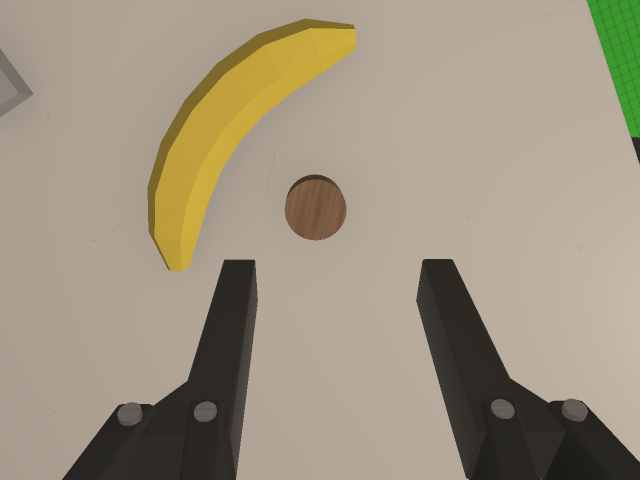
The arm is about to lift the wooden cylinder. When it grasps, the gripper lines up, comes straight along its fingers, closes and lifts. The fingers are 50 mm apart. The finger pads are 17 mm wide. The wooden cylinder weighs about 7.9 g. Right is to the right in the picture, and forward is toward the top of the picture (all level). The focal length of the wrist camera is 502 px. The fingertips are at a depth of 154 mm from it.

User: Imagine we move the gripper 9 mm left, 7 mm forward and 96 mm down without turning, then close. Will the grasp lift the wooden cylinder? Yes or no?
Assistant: Yes

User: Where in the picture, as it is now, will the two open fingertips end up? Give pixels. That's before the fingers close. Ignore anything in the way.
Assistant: (255, 204) and (358, 204)

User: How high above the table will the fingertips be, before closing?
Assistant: 9 mm

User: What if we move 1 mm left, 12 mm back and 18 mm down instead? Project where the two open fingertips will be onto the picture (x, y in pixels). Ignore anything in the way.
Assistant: (259, 299) and (403, 298)

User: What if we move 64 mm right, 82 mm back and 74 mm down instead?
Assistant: (405, 390) and (506, 389)

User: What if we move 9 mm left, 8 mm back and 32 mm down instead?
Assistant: (242, 273) and (376, 273)

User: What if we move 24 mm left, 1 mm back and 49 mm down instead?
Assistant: (209, 244) and (334, 244)
